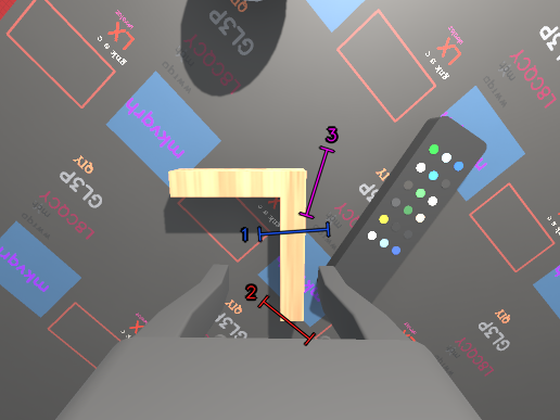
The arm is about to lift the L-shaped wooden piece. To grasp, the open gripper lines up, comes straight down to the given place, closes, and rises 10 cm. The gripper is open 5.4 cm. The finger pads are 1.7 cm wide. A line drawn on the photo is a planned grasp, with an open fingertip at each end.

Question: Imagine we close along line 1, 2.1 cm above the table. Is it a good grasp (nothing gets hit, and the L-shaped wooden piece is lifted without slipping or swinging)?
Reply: Yes.
